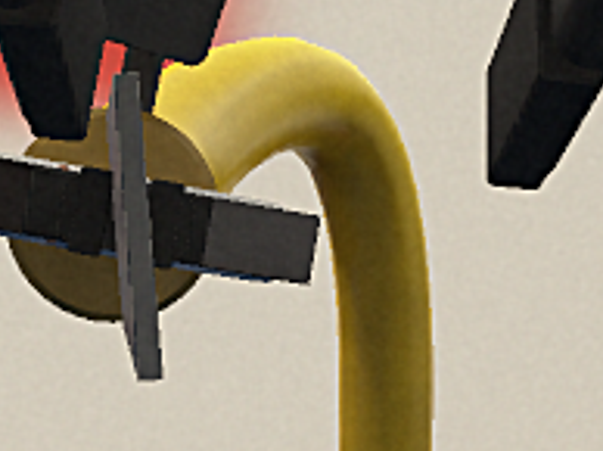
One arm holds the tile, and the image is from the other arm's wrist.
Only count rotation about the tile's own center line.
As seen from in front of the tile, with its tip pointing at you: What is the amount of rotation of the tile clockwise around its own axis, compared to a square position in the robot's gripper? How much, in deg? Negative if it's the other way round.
-15
